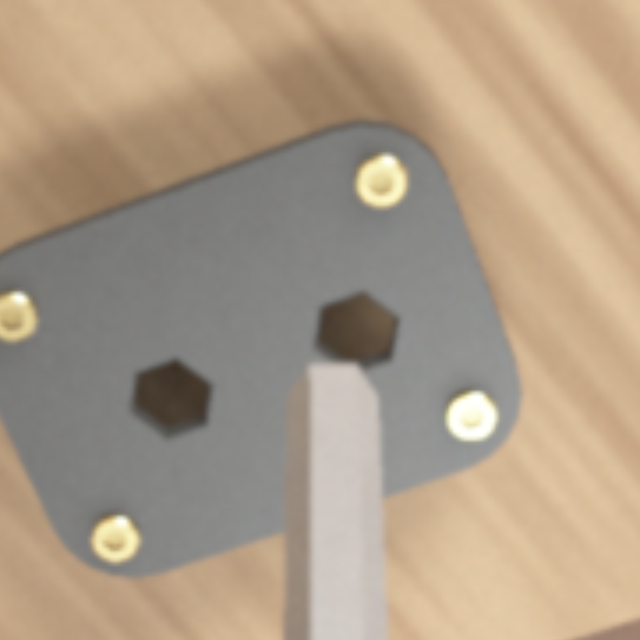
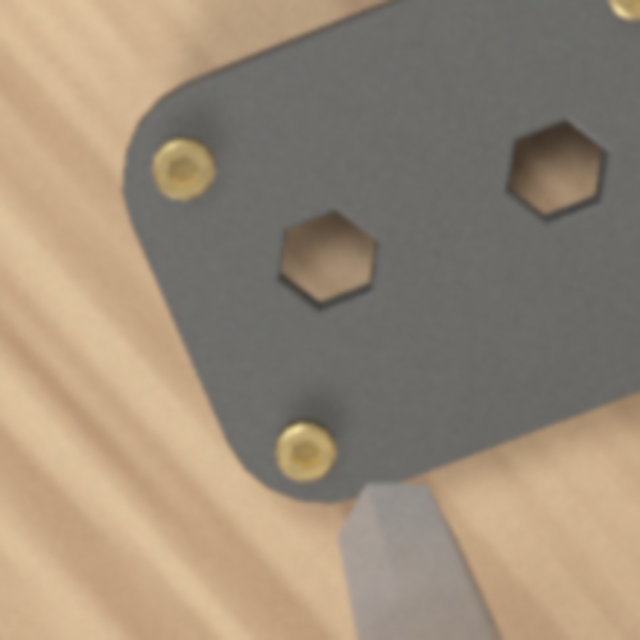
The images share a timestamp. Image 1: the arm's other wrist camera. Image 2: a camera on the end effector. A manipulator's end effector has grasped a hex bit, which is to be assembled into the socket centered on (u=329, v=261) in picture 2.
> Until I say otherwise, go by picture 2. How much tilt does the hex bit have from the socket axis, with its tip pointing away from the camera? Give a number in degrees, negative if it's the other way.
14.1
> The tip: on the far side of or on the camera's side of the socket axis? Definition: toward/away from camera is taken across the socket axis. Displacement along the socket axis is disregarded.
Far side
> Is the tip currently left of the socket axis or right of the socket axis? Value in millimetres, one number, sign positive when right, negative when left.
1.2
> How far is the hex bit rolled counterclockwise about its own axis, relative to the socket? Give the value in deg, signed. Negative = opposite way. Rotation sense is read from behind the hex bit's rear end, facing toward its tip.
-22.3
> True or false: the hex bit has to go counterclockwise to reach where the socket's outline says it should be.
True.
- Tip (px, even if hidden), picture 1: [332, 392]
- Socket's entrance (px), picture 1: [356, 334]
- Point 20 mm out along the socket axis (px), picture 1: [358, 423]
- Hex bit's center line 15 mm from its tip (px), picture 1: [334, 518]
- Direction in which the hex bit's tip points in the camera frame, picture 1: [0.02, -0.63, 0.78]
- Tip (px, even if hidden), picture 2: [396, 535]
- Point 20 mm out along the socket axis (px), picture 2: [346, 367]
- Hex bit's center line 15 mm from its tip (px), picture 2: [419, 605]
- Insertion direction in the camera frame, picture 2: [0.02, -0.17, 0.99]
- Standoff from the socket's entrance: 29.4 mm
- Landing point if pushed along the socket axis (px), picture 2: [360, 347]
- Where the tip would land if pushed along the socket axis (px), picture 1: [331, 263]
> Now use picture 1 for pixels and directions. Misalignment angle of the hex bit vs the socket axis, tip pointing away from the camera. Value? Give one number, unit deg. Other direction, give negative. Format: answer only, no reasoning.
-14.2
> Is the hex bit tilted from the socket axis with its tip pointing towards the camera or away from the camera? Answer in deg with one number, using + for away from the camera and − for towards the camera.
-14.2
